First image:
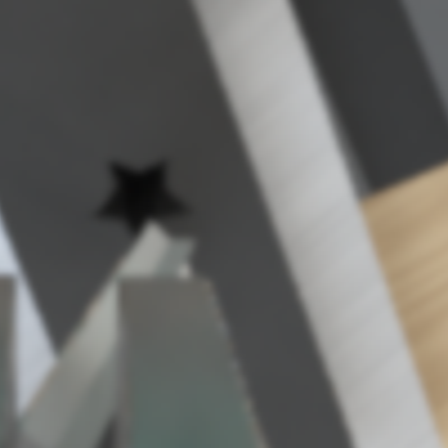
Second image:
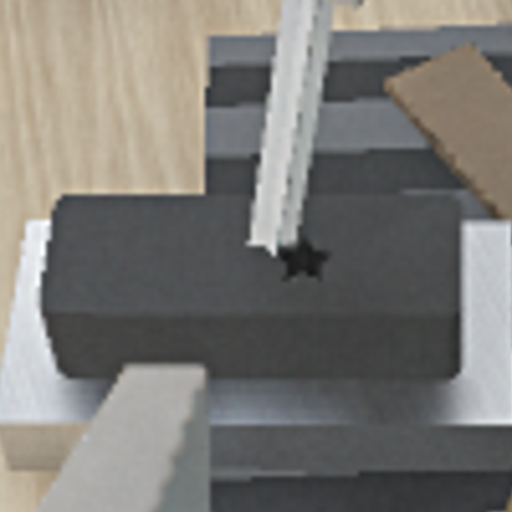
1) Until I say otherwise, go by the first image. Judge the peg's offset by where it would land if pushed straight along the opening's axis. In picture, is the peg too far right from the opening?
Yes
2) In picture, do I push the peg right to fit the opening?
No
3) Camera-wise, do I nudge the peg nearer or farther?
nearer
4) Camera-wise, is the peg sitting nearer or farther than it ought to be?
farther
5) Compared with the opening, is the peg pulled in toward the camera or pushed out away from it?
Pushed out
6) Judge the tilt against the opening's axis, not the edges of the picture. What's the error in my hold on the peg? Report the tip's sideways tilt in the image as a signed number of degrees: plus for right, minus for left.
7.4°
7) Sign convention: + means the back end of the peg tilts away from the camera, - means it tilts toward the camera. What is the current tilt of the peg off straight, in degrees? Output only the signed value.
-8.4
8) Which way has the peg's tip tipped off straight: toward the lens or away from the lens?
Away from the lens, by 8.4°.
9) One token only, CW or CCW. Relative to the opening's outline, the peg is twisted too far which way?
CW
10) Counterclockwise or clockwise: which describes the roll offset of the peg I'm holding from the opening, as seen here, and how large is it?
Clockwise, 21.6°.
